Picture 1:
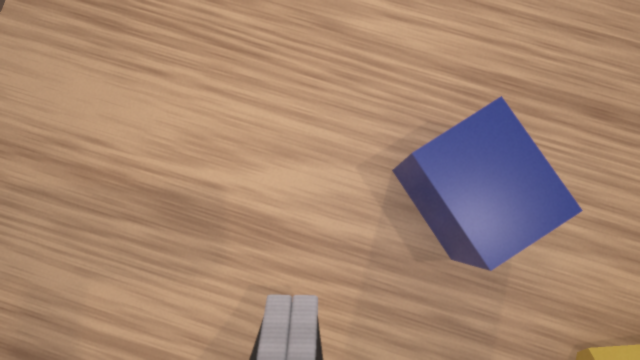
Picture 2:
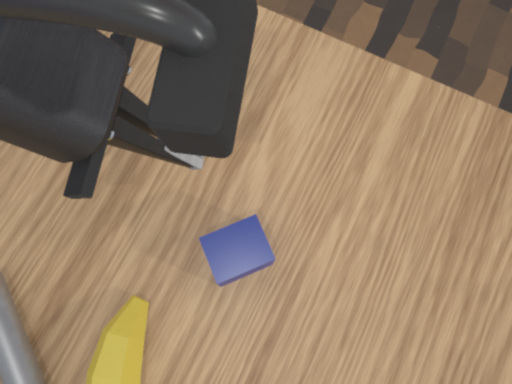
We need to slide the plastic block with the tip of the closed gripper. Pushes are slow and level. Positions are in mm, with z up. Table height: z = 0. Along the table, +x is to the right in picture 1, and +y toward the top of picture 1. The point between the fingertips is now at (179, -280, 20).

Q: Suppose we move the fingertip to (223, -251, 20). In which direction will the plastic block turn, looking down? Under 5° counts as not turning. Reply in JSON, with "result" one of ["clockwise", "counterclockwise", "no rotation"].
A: {"result": "no rotation"}

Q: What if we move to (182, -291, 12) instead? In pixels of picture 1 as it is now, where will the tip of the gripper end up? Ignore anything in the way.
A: (306, 339)
